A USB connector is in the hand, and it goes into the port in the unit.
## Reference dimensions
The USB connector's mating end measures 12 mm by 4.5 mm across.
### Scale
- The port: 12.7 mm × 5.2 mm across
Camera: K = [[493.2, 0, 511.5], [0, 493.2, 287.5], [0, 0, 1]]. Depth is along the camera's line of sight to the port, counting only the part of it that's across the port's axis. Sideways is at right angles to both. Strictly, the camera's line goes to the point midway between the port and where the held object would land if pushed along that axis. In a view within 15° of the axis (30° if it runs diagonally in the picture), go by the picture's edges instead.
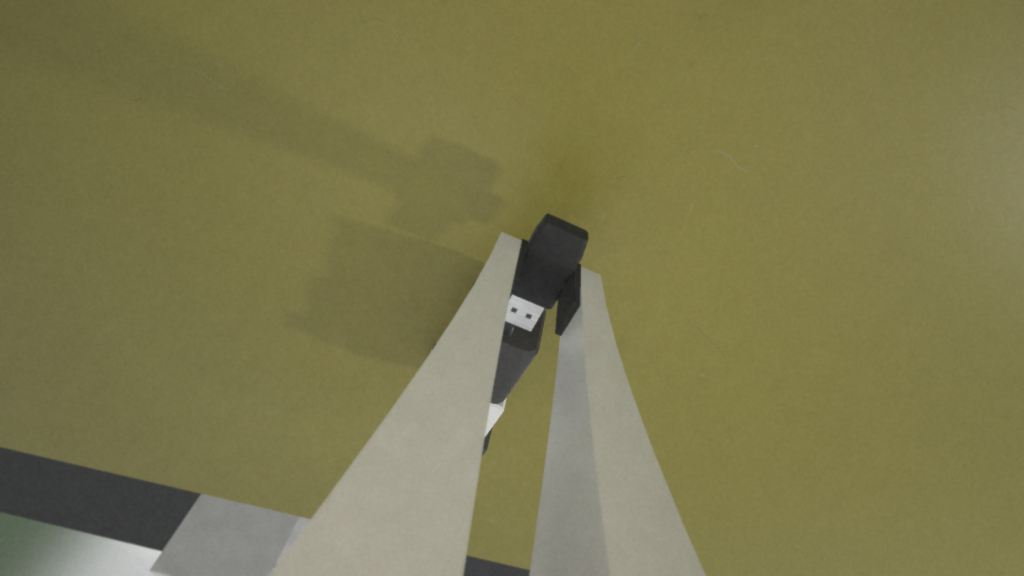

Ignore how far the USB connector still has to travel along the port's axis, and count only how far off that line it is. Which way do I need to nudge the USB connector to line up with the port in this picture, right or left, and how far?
Left, 5.4 mm
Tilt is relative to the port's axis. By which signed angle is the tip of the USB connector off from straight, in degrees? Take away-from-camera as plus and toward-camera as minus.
-9°
